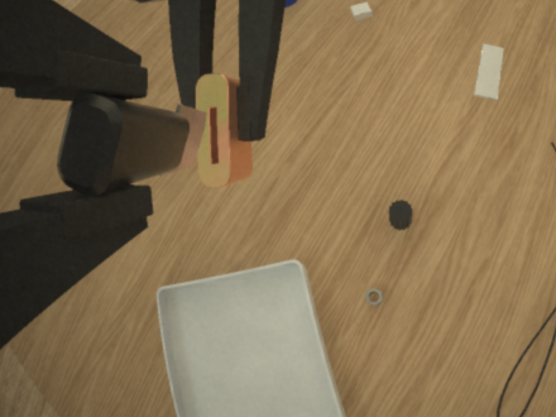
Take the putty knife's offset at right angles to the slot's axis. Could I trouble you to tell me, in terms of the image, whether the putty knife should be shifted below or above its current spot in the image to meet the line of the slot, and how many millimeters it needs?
Above, 1.1 mm
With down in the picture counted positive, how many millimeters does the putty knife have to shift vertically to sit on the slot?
-1.1 mm
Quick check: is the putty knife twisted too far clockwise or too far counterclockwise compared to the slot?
clockwise
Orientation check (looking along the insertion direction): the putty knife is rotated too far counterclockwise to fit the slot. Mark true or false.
False
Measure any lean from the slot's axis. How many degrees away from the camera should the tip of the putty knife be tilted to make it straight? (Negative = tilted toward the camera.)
-14.8°
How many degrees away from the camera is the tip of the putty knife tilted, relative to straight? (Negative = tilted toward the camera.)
14.8°
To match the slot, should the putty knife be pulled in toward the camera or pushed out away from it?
Pulled in
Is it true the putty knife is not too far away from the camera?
No
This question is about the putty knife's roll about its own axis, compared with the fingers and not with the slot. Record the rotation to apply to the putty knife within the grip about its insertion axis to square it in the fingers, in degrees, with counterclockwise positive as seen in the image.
+19.8°
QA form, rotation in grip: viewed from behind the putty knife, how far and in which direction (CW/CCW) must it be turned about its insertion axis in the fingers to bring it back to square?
19.8° CCW
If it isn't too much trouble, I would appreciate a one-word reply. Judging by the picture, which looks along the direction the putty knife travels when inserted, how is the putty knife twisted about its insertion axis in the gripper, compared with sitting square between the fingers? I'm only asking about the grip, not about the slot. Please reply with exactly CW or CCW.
CW
